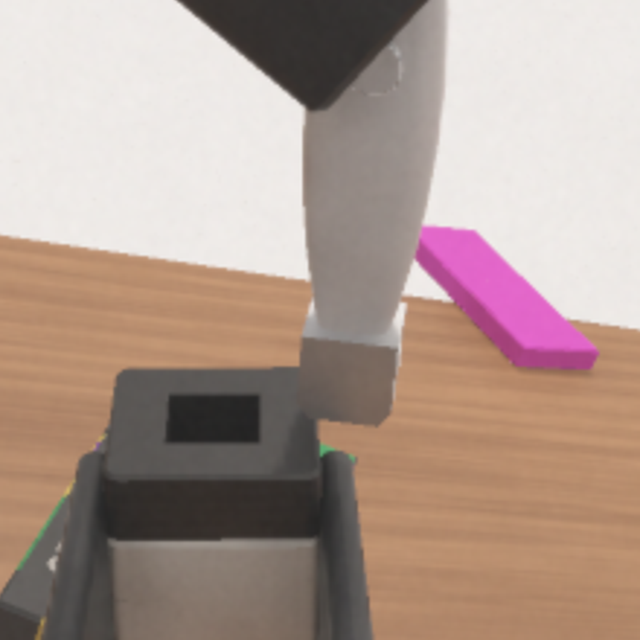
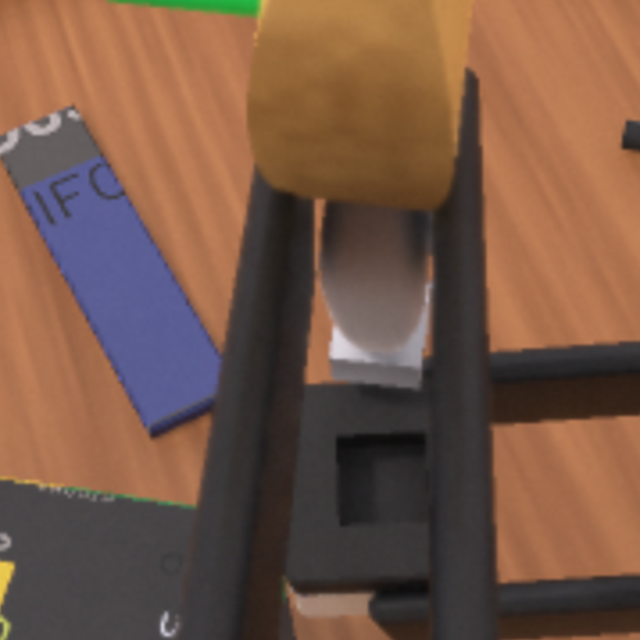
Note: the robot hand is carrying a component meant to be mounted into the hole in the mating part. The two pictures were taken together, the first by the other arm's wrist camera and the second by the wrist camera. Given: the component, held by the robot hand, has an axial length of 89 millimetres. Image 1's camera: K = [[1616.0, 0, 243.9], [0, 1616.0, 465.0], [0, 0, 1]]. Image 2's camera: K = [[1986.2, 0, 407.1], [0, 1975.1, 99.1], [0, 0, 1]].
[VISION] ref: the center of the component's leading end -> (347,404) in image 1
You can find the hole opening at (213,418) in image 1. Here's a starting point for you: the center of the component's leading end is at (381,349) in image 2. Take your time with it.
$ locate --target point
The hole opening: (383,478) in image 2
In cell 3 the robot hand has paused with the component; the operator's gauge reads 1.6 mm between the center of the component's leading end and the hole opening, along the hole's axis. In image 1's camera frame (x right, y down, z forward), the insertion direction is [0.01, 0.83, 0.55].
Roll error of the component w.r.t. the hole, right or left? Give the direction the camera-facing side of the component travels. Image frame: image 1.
Left
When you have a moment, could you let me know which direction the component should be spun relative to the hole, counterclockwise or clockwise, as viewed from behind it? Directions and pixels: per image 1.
Counterclockwise
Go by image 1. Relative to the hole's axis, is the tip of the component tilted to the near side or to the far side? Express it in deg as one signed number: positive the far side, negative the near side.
0.2
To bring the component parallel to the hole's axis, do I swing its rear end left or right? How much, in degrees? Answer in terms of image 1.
Left, 3.0°
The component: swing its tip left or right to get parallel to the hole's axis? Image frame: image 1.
Right
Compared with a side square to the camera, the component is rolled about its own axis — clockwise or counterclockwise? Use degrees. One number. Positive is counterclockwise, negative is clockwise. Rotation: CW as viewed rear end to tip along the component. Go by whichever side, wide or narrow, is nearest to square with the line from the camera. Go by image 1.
-3.7
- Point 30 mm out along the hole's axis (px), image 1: (206,108)
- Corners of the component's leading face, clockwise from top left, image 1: (317,383), (384,391), (377,427), (308,418)
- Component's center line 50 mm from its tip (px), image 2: (374,142)
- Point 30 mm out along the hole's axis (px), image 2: (378,405)
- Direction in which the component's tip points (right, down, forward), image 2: [0.00, 0.42, 0.91]
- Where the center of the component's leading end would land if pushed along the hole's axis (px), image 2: (381,353)
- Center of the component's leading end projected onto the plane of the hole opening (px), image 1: (346,419)
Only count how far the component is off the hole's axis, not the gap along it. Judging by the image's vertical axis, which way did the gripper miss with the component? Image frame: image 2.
Up
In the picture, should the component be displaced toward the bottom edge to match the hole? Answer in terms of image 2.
Yes
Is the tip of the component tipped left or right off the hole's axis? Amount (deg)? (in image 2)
Left, 0.2°
